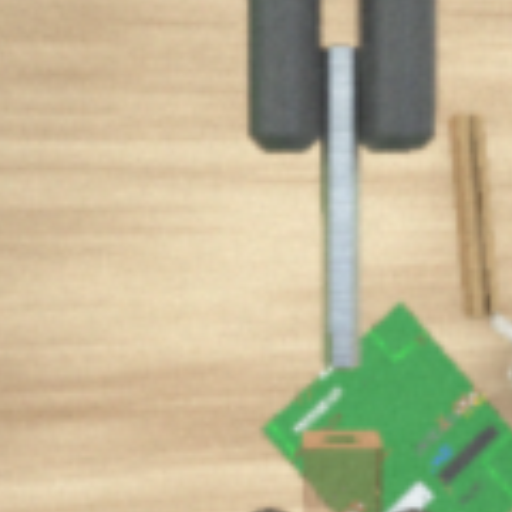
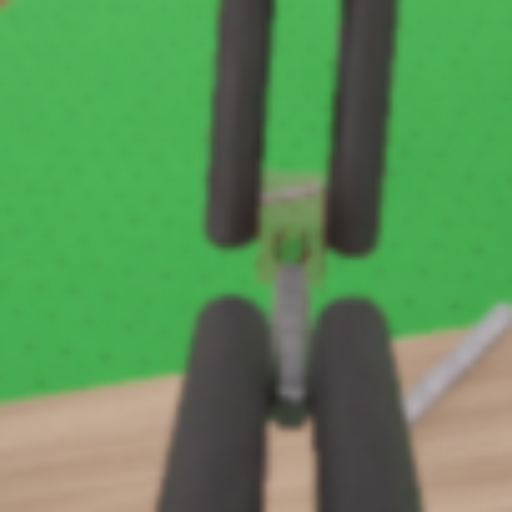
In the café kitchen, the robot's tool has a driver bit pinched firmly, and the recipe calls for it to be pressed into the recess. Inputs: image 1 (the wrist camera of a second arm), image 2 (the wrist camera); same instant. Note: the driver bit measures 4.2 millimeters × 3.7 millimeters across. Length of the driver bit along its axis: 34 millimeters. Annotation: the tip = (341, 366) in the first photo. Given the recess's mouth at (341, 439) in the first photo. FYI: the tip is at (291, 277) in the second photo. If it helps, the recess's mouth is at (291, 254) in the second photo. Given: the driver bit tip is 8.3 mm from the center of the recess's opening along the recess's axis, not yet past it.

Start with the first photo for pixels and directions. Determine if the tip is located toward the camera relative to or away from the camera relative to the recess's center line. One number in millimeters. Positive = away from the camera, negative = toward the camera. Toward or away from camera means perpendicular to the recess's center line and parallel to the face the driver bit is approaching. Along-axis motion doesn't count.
0
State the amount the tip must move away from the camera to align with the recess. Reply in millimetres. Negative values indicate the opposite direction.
0
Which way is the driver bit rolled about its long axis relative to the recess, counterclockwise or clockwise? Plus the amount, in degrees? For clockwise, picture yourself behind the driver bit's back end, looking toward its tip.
Can't tell exactly from this view: somewhere between 15° clockwise and 21° counterclockwise. I'd look again from closer, or from another side.
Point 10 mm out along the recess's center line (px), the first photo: (341, 350)
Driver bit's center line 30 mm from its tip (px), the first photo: (340, 86)
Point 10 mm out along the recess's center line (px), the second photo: (291, 284)
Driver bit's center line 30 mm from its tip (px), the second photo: (290, 393)
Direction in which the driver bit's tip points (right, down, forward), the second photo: [0.01, -0.20, 0.98]
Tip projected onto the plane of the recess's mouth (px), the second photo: (291, 253)
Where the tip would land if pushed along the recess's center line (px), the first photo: (341, 439)
